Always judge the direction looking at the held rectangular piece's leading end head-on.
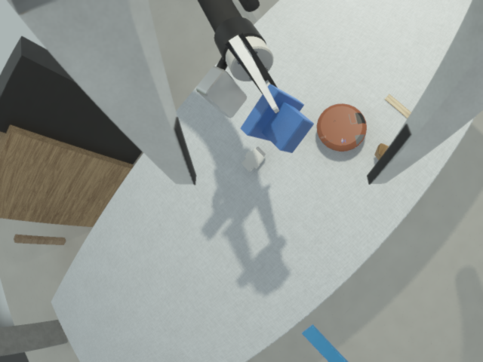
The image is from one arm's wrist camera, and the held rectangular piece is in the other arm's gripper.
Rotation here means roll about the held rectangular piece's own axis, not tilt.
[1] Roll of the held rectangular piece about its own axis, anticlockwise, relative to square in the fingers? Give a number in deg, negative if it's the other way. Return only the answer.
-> 19

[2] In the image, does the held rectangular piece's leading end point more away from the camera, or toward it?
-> Toward
